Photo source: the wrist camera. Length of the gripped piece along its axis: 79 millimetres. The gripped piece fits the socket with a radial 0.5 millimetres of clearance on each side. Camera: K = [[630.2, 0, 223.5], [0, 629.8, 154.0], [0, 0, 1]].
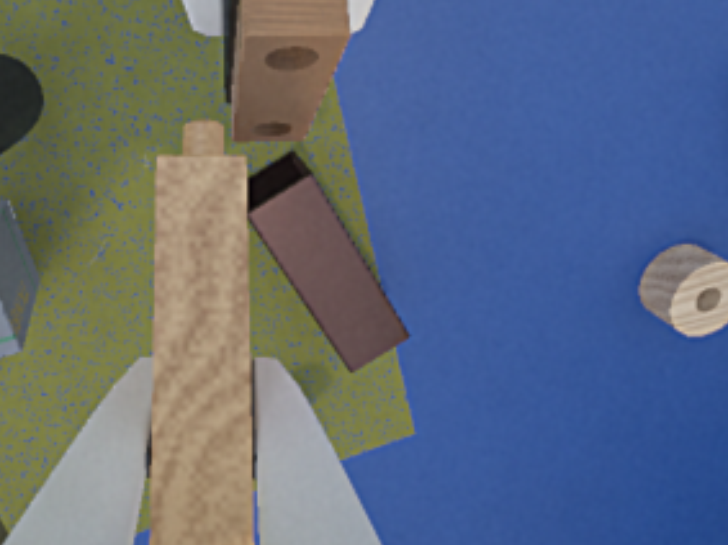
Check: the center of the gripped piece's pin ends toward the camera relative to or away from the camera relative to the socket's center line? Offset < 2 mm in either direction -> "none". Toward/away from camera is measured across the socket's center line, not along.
away
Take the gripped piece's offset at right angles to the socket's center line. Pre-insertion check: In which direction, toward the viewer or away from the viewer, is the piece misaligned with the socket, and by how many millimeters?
Away from the viewer, 25.5 mm
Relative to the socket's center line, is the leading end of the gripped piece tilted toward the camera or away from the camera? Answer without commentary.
toward
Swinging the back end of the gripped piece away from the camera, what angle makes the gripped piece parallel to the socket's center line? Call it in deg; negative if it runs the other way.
-3
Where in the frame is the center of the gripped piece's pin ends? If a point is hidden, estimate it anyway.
(206, 148)
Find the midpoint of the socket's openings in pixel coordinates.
(280, 99)
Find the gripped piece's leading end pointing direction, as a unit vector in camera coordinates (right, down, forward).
[-0.01, -0.97, 0.26]
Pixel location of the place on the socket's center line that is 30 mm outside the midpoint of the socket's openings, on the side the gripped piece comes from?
(288, 244)
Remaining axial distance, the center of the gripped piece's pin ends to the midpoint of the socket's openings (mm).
1.6 mm
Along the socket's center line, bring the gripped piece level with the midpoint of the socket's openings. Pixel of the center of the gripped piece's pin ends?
(206, 141)
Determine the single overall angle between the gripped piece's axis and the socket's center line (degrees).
3°
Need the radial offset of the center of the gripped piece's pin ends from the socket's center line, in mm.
30.5 mm
